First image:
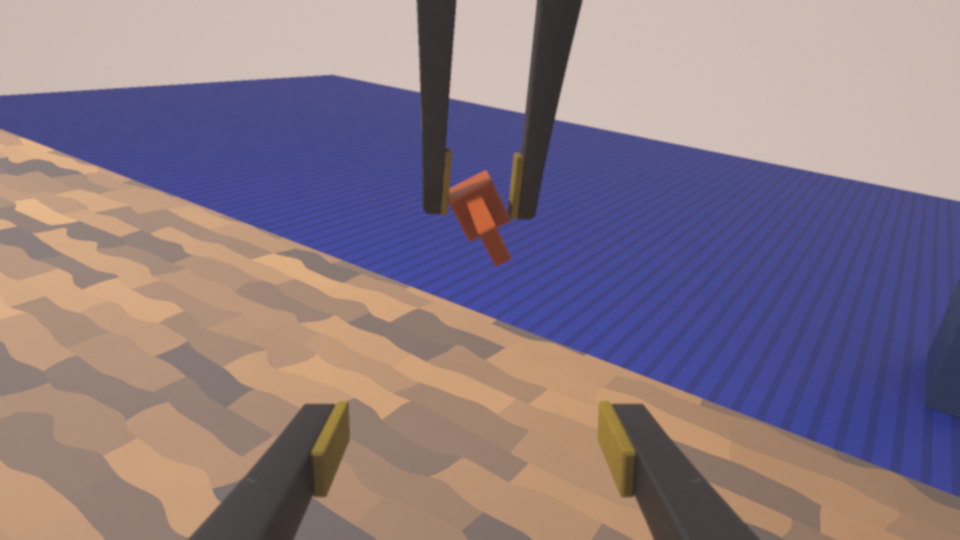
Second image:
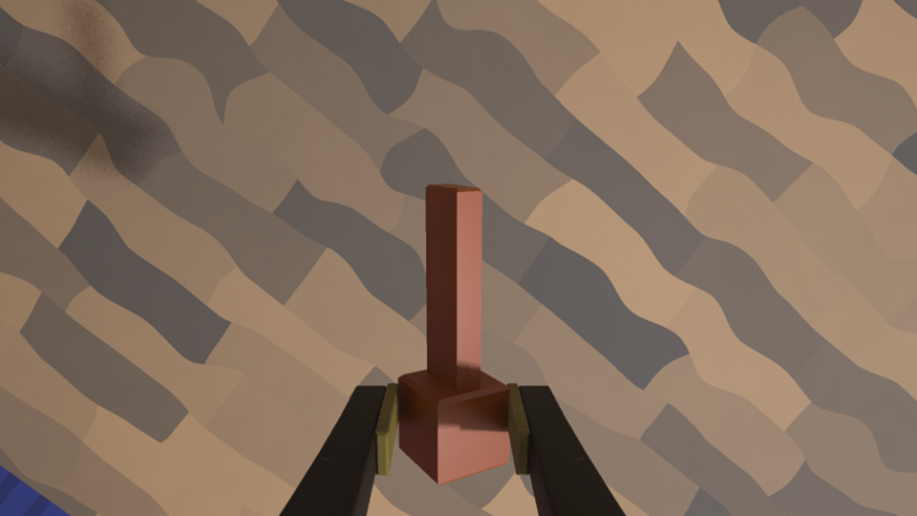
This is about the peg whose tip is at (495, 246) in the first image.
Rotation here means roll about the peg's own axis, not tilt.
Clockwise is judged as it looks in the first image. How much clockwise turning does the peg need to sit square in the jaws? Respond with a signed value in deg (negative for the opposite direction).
31

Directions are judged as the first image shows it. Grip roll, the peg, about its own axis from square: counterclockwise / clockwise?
Counterclockwise

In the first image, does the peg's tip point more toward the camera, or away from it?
Toward

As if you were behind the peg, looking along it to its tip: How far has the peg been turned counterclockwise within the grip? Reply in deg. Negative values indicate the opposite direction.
-31
